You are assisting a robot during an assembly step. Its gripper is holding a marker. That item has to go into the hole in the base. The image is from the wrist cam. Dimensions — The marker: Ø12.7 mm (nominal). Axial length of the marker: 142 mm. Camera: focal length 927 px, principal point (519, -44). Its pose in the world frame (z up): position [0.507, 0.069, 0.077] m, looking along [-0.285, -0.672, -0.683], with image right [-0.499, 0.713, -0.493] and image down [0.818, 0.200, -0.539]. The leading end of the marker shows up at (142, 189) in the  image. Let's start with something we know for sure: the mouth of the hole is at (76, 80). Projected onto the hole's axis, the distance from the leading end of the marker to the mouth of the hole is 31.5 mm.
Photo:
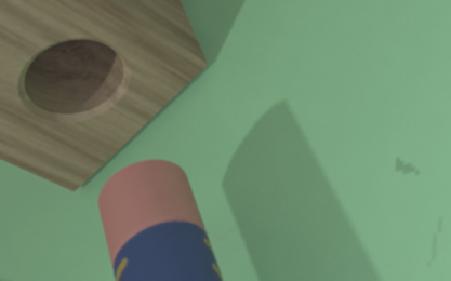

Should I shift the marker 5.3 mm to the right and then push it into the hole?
No. That move goes the wrong way. Move the marker 5.3 mm to the left. Then guide it straight in.

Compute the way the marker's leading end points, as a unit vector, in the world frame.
[-0.35, -0.94, 0.00]

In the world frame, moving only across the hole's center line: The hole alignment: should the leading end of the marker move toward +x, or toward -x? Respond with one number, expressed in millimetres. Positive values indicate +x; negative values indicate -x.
4.2

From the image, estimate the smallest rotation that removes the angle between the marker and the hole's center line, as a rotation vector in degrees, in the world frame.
[0, 0, 0]

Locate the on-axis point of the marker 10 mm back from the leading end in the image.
(156, 235)

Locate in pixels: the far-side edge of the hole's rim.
(85, 115)

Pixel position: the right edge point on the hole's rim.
(123, 67)

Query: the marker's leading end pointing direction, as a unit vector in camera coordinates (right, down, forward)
[-0.49, -0.47, 0.73]

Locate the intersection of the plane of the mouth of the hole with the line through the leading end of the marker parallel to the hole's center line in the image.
(108, 69)

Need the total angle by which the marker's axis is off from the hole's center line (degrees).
0
